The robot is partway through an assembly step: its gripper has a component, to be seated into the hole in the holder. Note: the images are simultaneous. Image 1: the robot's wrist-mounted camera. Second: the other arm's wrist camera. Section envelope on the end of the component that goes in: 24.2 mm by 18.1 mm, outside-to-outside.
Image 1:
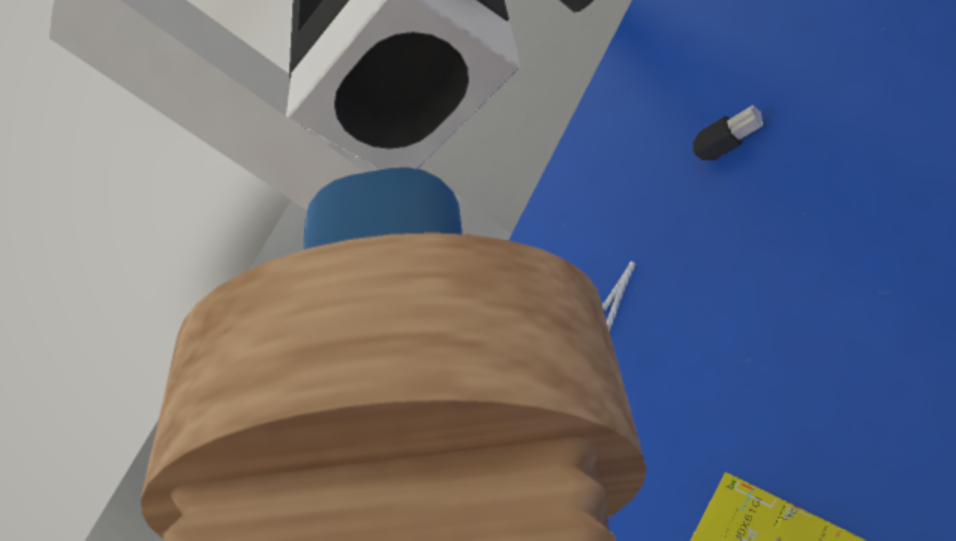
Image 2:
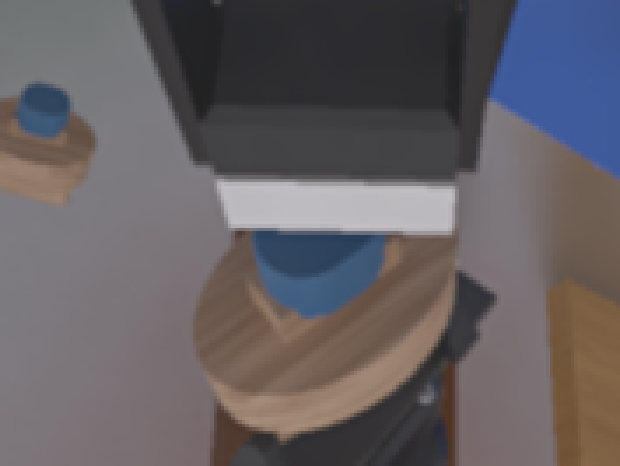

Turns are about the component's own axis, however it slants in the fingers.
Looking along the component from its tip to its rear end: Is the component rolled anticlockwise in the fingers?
no

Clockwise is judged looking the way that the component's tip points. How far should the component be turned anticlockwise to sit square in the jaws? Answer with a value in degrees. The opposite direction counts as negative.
-13
